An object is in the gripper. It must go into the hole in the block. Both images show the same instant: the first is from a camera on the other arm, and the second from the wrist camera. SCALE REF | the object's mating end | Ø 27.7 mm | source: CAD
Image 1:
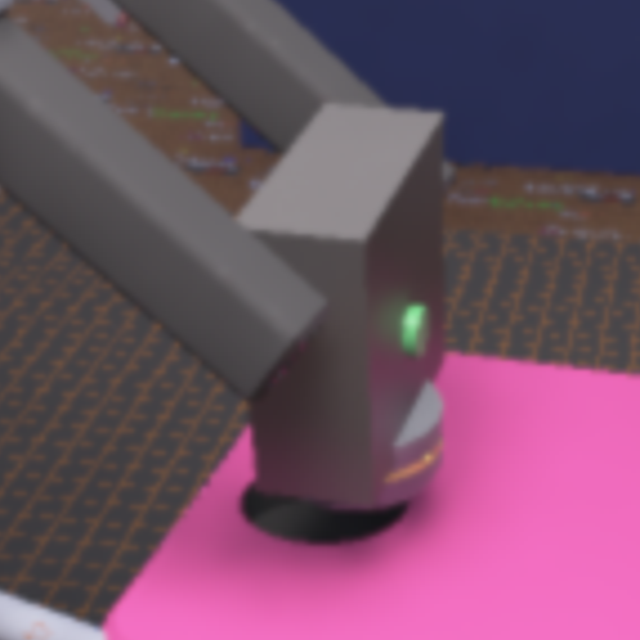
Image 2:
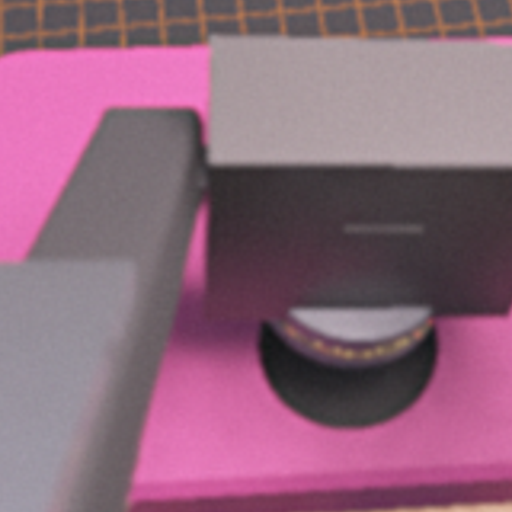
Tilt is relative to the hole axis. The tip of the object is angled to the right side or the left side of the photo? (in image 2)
It is angled to the left side.
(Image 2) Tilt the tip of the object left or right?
Right
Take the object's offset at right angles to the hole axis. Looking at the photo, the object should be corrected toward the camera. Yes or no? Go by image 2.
Yes
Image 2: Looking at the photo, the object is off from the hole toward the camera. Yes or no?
No
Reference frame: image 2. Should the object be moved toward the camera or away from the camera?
toward the camera
